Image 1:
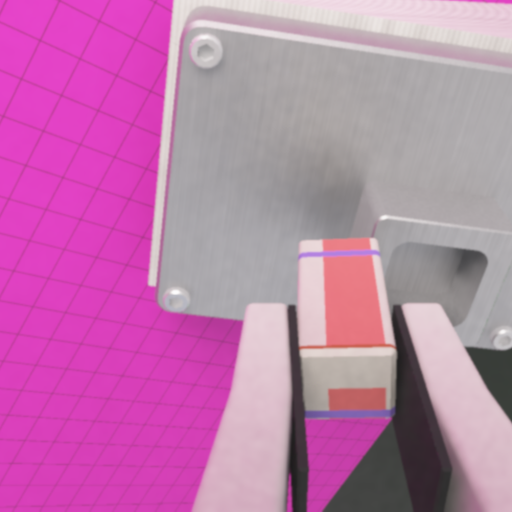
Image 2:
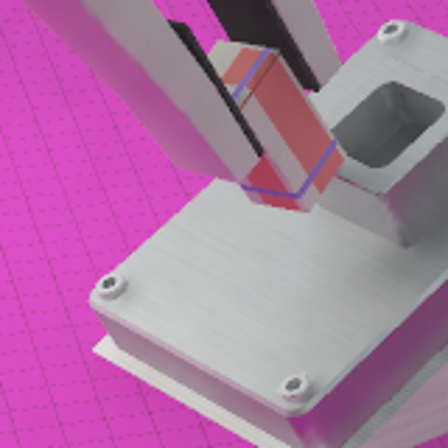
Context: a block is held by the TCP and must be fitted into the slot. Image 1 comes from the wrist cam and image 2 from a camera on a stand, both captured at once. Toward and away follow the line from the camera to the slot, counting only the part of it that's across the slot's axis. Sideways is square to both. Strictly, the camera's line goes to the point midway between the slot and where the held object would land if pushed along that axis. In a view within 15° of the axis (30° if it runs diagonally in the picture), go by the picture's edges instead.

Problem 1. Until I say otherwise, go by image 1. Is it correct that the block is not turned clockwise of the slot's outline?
Yes
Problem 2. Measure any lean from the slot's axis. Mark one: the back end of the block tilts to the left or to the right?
left
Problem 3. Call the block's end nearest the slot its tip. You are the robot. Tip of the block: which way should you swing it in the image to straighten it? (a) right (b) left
b
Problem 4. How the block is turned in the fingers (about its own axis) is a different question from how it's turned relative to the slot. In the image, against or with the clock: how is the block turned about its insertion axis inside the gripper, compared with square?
against the clock
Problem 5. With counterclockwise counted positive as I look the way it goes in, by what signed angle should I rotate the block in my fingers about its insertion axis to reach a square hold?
-4.9°
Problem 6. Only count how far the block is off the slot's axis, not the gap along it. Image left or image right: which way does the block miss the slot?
Image left
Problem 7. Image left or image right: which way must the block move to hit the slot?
Image right
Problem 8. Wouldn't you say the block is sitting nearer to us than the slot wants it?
Yes
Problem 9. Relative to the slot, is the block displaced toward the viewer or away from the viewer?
Toward the viewer
